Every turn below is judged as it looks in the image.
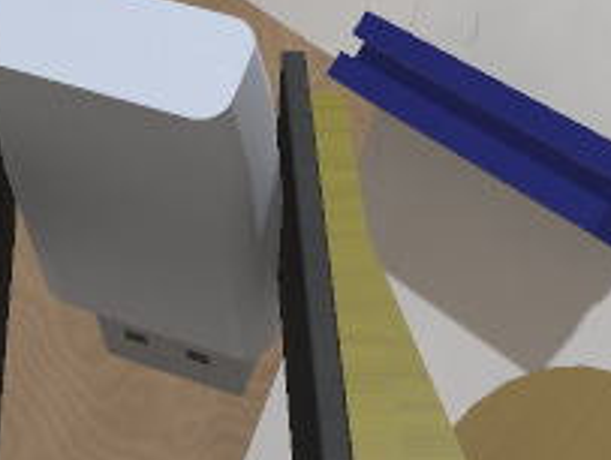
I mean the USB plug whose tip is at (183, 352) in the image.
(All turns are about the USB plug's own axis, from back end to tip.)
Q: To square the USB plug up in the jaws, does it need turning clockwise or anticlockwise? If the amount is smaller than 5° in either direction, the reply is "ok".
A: anticlockwise
